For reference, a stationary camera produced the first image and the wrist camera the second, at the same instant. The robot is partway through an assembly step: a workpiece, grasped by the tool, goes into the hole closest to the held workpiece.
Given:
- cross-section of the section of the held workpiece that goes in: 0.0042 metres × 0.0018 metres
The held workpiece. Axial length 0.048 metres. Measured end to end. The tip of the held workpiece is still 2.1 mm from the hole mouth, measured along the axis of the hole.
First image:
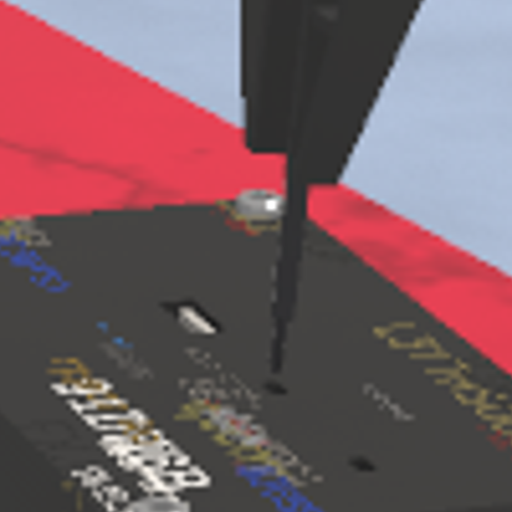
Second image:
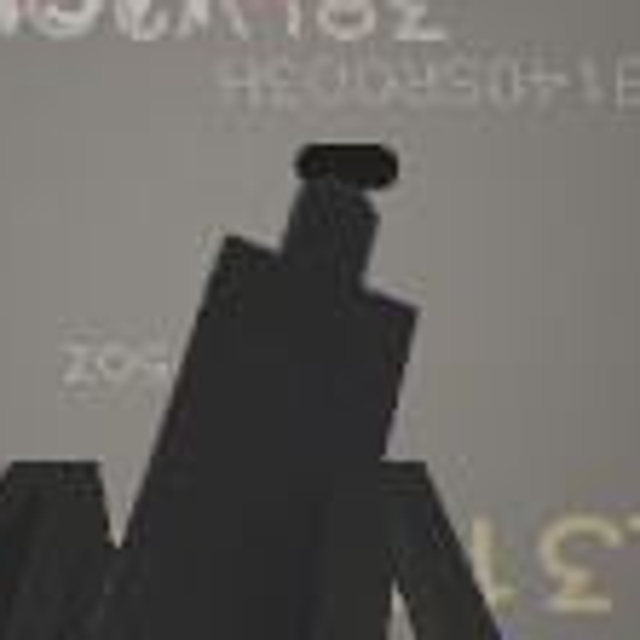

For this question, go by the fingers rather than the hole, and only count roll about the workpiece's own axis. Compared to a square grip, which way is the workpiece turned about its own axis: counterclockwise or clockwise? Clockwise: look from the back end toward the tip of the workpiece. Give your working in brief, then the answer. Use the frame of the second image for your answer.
Across its tip, its midline runs from (321, 180) to (364, 198)
Square in the fingers, that would run from (319, 189) to (366, 190)
So it's rolled about 24° clockwise
So: Clockwise

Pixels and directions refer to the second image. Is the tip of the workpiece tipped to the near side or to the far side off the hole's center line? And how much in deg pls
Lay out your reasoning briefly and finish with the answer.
If it were straight, the workpiece would be seen about 30° from end-on
It's seen about 33° from end-on
Its back end leans 33 - 30 = 3° to the far side, so its tip points to the near side
So: Near side, 3 degrees

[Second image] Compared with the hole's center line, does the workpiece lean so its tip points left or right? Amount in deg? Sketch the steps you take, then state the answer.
Tip at (342, 189)
30 mm back along its center line: (232, 583)
If it were straight, that would be at (272, 560)
The difference has a component of 34.9 px left
At about 25.27 px/mm, that's 34.9 / 25.27 = 1.4 mm
Its back end leans asin(1.4 / 30) = 3° that way, so its tip points right
So: Right, 3 degrees

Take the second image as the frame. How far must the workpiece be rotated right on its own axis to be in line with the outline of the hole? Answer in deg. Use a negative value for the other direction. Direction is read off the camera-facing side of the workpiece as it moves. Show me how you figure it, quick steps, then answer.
Across its tip, its midline runs from (321, 180) to (364, 198)
Matched to the hole, that would run from (319, 189) to (366, 190)
So it's rolled about 24° right
So: -24
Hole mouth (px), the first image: (274, 387)
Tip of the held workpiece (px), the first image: (275, 371)
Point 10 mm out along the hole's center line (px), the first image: (278, 311)
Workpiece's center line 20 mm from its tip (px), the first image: (293, 220)
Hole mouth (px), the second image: (347, 167)
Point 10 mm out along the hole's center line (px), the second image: (326, 274)
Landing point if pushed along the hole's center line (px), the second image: (347, 167)
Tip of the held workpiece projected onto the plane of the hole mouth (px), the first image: (274, 387)

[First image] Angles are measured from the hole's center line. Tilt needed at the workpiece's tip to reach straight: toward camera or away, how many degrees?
Toward, 2°

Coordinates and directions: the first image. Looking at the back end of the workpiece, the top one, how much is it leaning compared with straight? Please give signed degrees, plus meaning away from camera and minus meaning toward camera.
-2°
